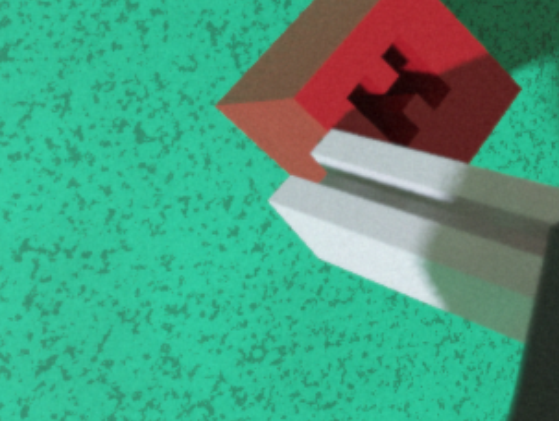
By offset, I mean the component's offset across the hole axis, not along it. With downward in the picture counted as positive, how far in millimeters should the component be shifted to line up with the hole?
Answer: -16 mm
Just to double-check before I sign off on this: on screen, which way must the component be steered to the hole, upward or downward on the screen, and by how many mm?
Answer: Upward, 16 mm
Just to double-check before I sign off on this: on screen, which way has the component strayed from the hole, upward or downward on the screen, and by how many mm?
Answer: Downward, 16 mm
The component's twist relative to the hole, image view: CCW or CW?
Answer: CW
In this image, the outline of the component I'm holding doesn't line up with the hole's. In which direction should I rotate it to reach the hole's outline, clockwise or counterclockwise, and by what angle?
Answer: Counterclockwise, 3°.
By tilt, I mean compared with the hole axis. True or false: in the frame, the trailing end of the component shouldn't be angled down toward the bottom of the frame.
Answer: True
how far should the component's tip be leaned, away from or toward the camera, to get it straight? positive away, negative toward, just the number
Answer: +10°
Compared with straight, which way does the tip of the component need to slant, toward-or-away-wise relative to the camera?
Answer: Away from the camera
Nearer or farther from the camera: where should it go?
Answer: farther
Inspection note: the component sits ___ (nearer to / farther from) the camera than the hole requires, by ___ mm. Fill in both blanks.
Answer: Nearer to, 14 mm
